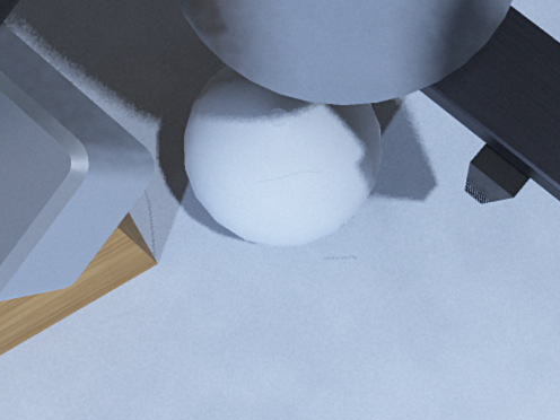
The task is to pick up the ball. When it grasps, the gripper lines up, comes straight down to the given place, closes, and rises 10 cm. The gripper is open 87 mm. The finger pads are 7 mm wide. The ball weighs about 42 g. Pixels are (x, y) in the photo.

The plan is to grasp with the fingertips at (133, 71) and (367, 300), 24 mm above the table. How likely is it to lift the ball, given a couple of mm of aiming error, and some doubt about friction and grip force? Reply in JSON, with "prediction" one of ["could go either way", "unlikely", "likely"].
{"prediction": "could go either way"}
